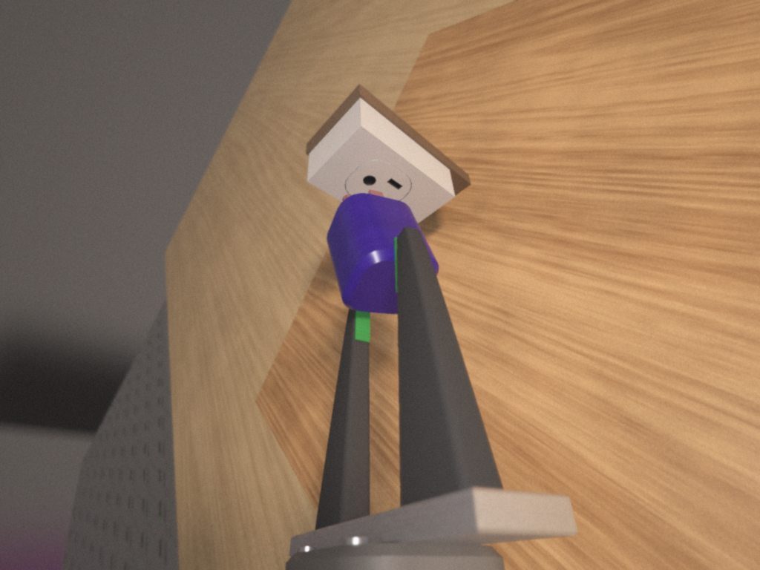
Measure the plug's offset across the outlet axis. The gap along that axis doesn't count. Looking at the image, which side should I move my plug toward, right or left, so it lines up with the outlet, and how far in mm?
Right, 9.3 mm

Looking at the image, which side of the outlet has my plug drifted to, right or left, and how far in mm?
Left, 9.3 mm

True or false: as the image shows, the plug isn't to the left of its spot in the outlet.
False

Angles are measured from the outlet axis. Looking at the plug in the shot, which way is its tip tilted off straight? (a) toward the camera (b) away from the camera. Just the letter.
b

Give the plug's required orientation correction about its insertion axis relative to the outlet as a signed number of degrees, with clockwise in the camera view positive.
17°

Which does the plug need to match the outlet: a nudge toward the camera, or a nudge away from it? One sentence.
It needs a nudge away from the camera.

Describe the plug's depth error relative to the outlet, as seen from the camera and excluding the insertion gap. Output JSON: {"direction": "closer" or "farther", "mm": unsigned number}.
{"direction": "closer", "mm": 9.1}

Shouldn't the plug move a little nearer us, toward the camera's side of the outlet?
No

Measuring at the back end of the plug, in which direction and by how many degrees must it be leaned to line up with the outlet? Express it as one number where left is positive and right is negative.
+12°

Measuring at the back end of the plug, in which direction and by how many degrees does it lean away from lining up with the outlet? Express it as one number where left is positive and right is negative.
-12°
